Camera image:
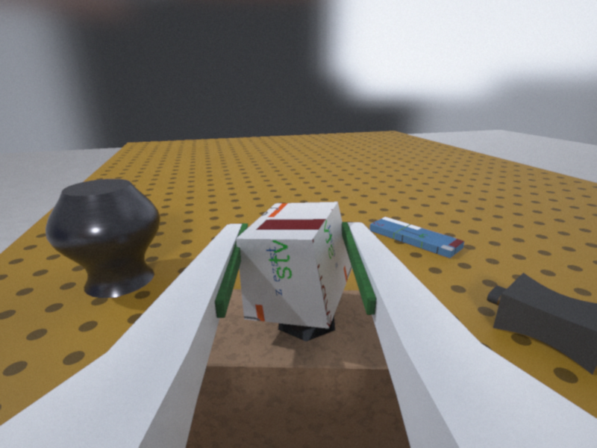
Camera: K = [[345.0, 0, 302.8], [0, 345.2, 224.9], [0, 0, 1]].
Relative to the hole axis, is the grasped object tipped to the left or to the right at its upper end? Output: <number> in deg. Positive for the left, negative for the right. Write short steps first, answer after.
Tip at (306, 313)
30 mm back along its center line: (292, 225)
If it were straight, that would be at (306, 225)
The difference has a component of 14.7 px to the left
At about 3.56 px/mm, that's 14.7 / 3.56 = 4.1 mm
Its upper end leans asin(4.1 / 30) = 8° that way, so its tip points to the right
So: 8
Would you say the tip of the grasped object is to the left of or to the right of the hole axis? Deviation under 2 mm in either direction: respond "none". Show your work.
Tip at (306, 313), hole at (306, 319)
Gap along the axis ≈ 2.2 mm
Pushed straight in, it lands at (306, 318)
Its miss has a component of 0.2 px to the left
Scale that way ≈ 3.17 px/mm
Offset = 0.2 / 3.17 = 0.1 mm
So: none
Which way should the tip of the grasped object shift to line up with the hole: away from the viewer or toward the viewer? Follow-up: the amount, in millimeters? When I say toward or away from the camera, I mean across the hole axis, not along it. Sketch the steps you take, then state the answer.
Tip at (306, 313), hole at (306, 319)
Gap along the axis ≈ 2.2 mm
Pushed straight in, it lands at (306, 318)
Its miss has a component of 0.5 px away from the viewer
Scale that way ≈ 2.02 px/mm
Offset = 0.5 / 2.02 = 0.2 mm
So: Toward, 0.2 mm
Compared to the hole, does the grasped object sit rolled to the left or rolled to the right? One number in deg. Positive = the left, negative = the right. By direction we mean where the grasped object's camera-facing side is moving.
17
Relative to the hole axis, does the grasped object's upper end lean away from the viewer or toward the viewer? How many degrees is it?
0°
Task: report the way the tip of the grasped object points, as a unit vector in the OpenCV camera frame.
[0.14, 0.92, 0.37]
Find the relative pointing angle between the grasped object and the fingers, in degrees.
91°
